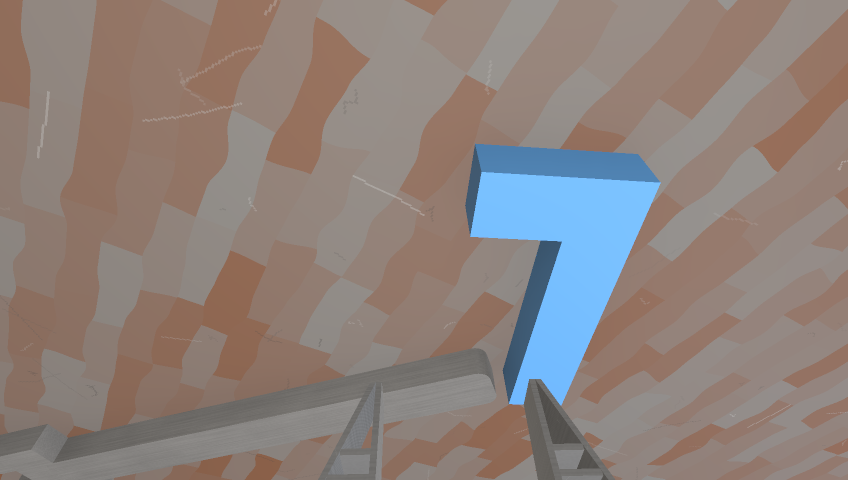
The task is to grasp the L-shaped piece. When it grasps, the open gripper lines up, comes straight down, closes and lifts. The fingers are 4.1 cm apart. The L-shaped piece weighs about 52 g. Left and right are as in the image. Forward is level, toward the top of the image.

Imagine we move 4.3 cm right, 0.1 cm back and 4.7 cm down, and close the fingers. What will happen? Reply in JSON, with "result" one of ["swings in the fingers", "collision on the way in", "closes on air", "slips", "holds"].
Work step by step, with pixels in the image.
Open fingertips: (507, 282) and (618, 280)
Their height above the table: 0.8 cm
Way in: clear.
The fingers overlap it by 1.0 cm from their tips.
Width at the pads: 2.3 cm
Once gripped, the pads press on it head-on.
Weight: about 52 g
Center of mass: (555, 279), 0.5 cm horizontally from the middle of where it's gripped
The pads can hold that.
Answer: {"result": "holds"}

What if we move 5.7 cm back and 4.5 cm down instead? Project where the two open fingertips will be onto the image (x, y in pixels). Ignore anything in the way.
(394, 381) and (489, 379)

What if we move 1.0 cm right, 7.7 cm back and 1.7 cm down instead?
(418, 468) and (516, 465)

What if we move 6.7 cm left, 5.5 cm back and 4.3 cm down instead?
(236, 386) and (332, 383)
